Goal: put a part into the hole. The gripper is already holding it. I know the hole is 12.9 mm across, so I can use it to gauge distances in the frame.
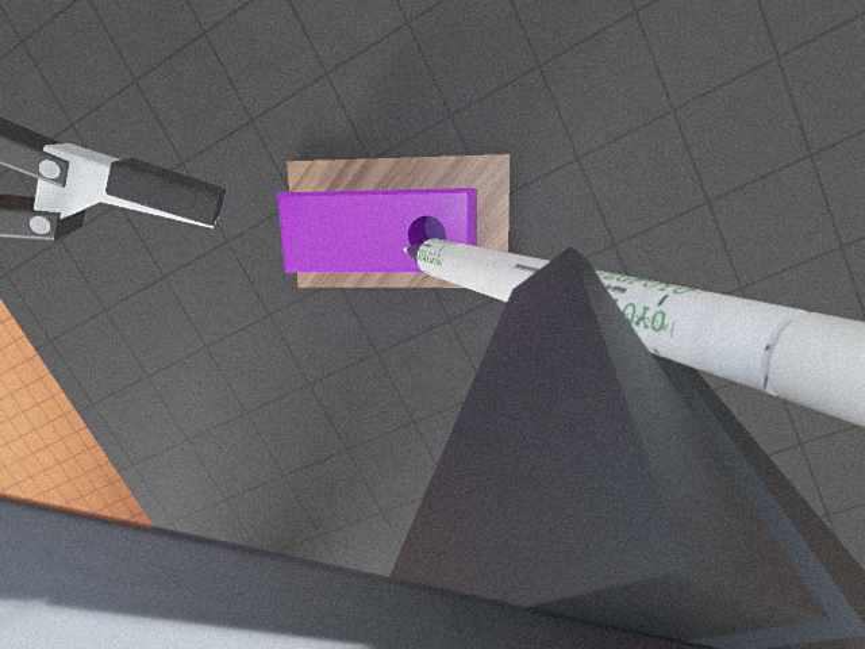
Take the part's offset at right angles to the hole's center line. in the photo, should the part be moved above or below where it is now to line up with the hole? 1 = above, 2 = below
1

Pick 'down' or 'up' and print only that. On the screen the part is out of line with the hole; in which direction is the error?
down

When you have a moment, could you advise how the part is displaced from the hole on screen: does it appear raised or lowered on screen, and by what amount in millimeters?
Lowered, 4 mm

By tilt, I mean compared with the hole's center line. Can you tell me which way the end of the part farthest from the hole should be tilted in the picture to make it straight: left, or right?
Left

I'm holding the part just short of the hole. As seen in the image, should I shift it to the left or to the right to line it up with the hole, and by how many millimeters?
To the right, 7 mm

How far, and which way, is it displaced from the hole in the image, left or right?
7 mm left

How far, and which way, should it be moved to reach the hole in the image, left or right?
7 mm right
